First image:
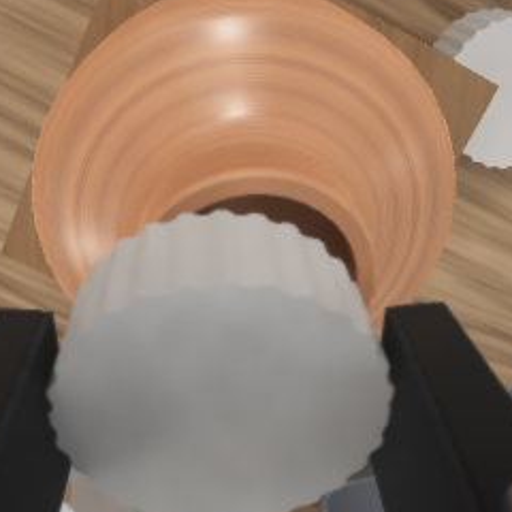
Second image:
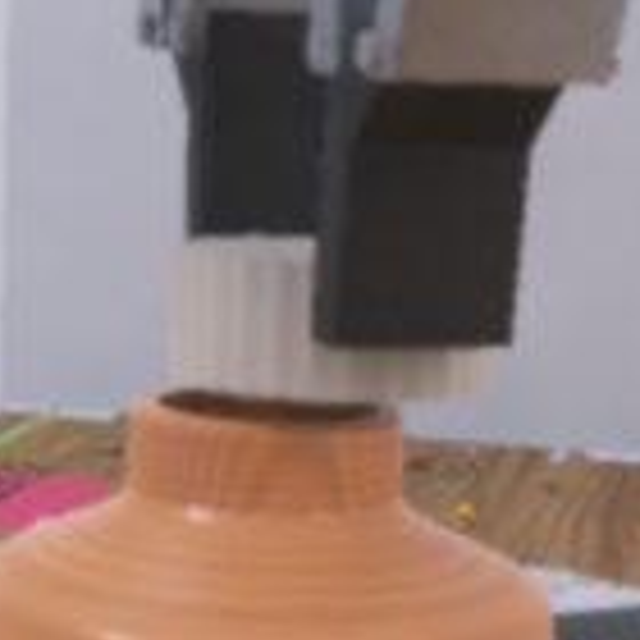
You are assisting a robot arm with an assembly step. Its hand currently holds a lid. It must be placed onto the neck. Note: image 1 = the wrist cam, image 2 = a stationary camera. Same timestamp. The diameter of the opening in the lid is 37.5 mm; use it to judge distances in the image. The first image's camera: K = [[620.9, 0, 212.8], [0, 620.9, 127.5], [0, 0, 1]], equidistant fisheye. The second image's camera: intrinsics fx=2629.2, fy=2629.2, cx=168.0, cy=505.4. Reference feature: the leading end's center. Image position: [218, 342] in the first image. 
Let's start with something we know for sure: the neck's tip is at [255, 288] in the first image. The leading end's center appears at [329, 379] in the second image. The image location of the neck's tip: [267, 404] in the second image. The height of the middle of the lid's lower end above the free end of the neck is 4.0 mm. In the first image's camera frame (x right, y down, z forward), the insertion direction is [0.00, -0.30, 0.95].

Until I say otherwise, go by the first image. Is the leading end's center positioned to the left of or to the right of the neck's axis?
Left
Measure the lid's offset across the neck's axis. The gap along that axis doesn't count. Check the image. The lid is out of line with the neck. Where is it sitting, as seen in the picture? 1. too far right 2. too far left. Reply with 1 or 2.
2
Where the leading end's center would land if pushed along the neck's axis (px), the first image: [218, 325]
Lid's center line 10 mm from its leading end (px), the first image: [220, 389]
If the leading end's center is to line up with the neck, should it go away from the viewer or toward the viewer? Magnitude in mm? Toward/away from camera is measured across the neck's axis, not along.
6.0 mm toward
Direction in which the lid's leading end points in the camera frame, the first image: [-0.02, -0.31, 0.95]
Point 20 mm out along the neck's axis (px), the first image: [265, 382]
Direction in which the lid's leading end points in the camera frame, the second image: [-0.04, 0.98, 0.18]
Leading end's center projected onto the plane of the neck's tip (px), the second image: [327, 410]
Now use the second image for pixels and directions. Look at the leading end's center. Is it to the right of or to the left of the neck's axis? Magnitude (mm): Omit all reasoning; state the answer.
7.8 mm right
